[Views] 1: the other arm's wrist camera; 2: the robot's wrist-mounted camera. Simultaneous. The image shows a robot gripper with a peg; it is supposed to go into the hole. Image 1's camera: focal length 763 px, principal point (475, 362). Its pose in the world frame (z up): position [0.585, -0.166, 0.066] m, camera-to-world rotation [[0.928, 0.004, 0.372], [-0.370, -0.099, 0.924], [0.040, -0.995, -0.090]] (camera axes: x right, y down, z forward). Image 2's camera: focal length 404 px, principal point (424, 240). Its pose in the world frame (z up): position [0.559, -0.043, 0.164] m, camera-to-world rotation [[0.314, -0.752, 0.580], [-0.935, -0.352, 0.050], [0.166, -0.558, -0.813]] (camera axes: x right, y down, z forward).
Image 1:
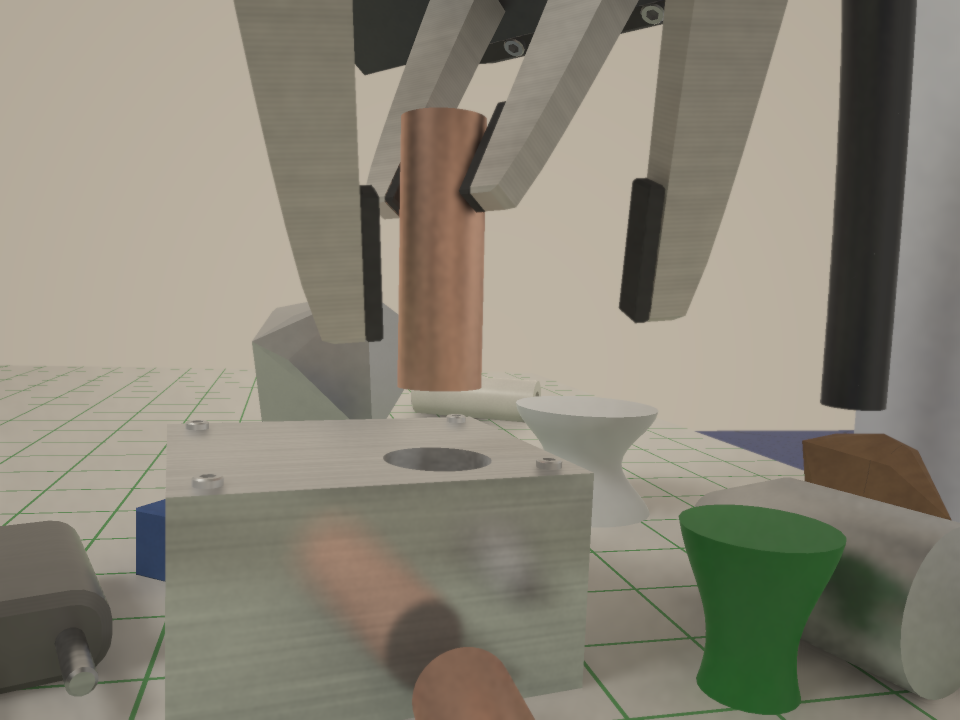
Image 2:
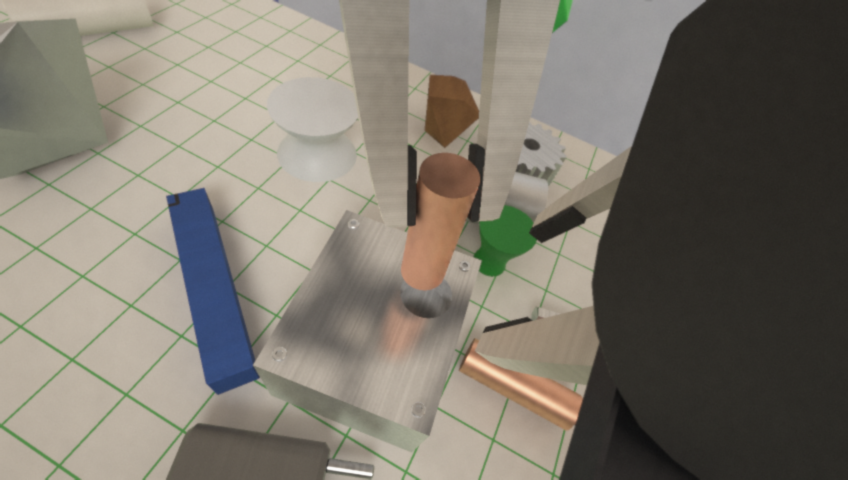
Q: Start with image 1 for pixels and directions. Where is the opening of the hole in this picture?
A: (437, 458)

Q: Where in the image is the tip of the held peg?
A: (439, 386)

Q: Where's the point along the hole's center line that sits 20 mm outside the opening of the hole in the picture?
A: (441, 342)

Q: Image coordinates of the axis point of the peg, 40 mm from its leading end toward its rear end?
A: (443, 155)

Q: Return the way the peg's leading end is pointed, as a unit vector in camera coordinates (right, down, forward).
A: [-0.02, 1.00, 0.07]

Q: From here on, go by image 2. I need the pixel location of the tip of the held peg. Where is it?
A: (423, 270)

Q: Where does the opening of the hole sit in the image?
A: (426, 293)

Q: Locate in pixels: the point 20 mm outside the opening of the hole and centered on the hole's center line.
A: (437, 265)

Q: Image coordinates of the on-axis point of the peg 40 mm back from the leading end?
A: (445, 191)

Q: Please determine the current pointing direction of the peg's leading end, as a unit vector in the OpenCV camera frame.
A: [-0.14, 0.56, 0.82]

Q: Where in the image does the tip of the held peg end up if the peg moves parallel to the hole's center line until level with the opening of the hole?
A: (417, 287)

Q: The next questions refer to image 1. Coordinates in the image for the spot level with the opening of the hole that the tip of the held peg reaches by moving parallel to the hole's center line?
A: (437, 453)

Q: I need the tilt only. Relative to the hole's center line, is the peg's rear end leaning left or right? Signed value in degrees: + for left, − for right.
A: 1.1

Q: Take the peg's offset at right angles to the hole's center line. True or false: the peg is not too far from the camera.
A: False

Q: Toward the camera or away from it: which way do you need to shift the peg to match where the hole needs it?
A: Toward
